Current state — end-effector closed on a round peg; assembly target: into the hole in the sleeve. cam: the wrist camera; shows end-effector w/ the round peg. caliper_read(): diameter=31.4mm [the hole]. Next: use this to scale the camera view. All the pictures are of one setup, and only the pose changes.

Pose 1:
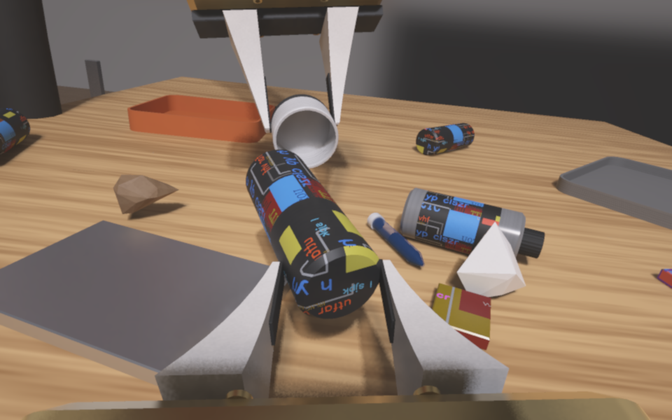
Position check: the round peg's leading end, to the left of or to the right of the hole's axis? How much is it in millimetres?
Left, 19 mm
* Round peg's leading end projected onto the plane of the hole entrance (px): (273, 160)

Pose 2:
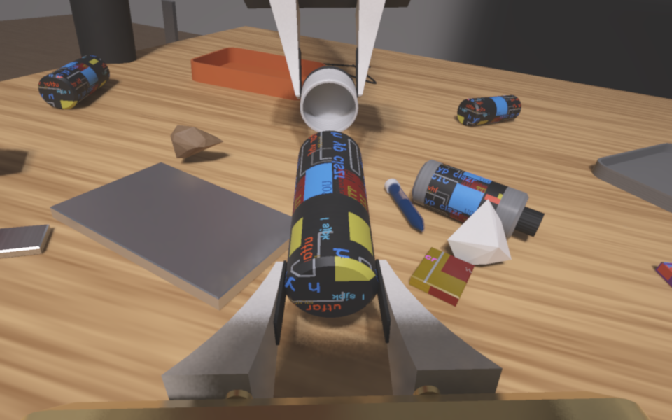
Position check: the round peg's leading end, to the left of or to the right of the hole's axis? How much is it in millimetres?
0 mm
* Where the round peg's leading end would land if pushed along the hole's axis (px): (329, 109)

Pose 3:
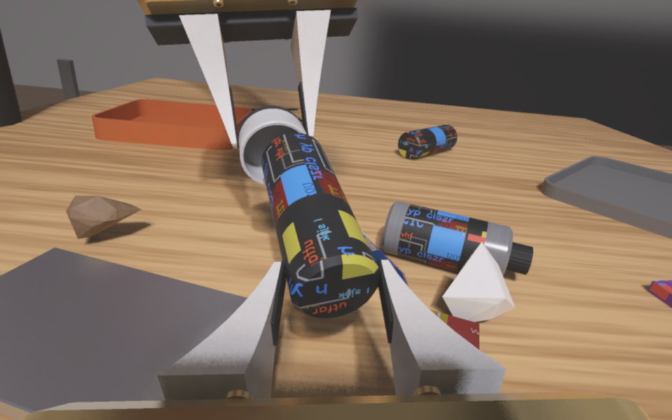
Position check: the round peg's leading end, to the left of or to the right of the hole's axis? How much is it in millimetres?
Right, 7 mm
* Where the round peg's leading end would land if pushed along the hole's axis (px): (292, 157)

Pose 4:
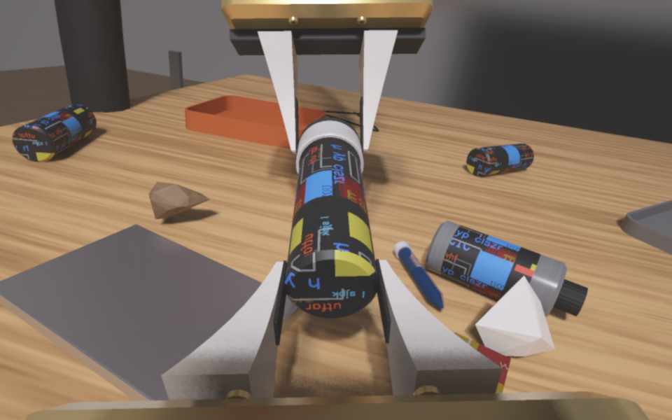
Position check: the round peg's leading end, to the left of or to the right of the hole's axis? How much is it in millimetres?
0 mm
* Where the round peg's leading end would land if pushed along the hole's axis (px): (329, 166)

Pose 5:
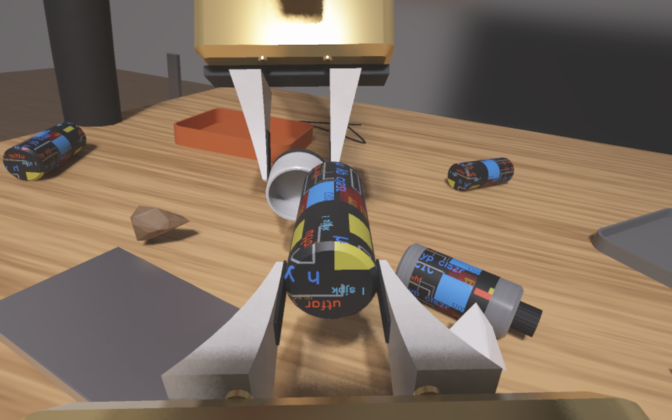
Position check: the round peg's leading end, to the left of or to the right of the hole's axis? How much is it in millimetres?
Right, 18 mm
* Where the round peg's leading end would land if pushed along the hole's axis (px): (332, 182)

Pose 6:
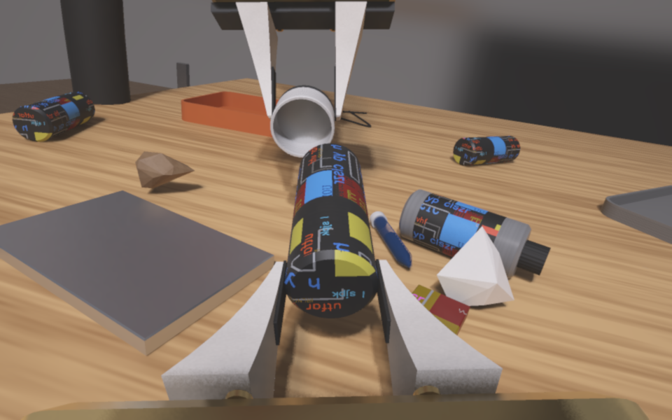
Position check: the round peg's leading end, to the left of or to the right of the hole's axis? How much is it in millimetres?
Right, 16 mm
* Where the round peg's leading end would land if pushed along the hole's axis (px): (330, 150)

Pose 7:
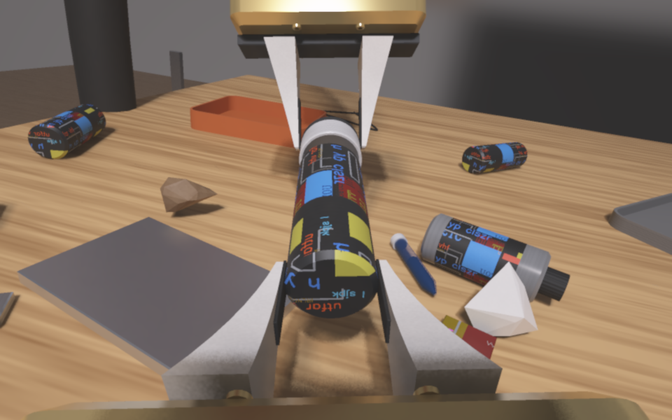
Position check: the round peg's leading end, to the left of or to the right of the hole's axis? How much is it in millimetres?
0 mm
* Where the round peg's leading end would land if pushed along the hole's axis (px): (329, 153)

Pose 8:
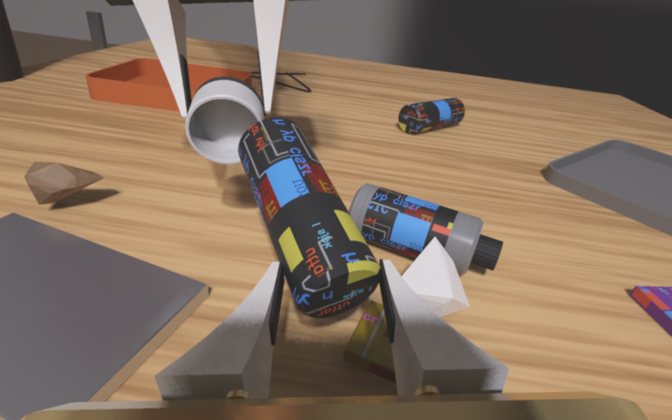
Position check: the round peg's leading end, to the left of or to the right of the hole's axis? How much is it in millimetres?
Right, 20 mm
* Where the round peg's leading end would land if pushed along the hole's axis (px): (270, 137)
